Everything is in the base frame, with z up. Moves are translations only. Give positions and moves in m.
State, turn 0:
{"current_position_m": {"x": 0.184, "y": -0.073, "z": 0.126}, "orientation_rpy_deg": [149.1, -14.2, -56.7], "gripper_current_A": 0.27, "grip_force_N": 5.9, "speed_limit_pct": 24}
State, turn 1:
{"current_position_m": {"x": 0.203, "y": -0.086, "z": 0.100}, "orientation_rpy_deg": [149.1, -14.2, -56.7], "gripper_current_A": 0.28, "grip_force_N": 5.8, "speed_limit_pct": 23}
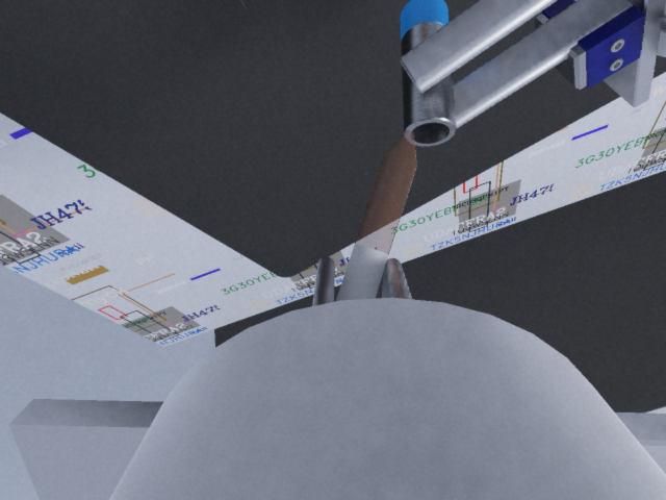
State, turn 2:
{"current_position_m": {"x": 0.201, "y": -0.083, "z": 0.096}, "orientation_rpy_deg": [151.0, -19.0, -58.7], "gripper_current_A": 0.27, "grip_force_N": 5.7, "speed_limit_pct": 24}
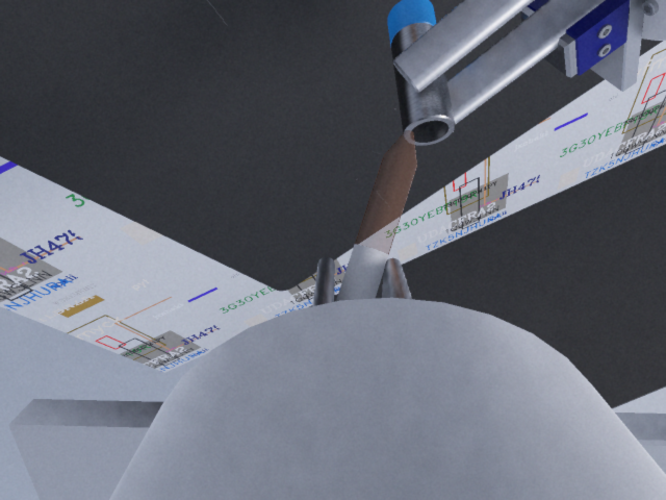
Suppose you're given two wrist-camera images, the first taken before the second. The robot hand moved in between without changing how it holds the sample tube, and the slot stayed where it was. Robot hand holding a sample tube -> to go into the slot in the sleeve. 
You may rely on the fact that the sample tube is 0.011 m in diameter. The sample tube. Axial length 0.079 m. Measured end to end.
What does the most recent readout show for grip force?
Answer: 5.7 N
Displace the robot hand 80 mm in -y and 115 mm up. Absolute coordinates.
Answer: {"x": 0.201, "y": -0.163, "z": 0.211}
